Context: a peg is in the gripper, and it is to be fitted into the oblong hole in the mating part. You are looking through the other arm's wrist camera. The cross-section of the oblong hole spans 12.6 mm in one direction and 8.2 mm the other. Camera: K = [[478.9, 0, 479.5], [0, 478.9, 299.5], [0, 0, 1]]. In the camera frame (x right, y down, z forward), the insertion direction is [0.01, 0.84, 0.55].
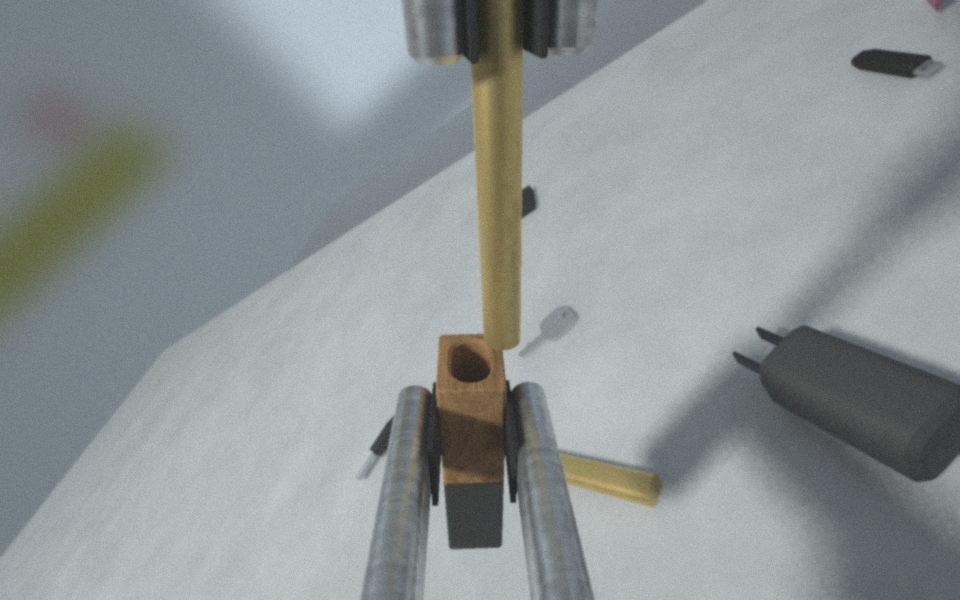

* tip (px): [501, 331]
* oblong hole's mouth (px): [470, 359]
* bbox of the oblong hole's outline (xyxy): [450, 340, 491, 380]
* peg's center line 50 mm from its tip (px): [496, 69]
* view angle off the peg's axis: 51°
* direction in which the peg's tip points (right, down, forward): [0.04, 0.82, 0.57]
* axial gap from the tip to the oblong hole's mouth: 3.8 mm
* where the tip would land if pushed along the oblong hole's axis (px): [501, 346]
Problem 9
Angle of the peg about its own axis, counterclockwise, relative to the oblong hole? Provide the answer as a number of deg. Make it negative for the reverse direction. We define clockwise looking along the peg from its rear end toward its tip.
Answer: 0
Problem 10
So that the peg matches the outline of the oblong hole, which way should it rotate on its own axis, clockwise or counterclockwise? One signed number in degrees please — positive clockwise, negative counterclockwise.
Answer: 0
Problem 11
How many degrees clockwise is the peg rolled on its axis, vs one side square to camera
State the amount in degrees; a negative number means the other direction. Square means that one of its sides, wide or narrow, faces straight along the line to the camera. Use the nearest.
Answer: -3
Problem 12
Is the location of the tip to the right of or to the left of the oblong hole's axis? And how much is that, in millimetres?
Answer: right, 6.4 mm
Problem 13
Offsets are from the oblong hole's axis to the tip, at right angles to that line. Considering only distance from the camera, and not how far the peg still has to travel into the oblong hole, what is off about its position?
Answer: It is too far from the camera
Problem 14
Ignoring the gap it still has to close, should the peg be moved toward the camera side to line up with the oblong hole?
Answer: Yes
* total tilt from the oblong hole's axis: 2°
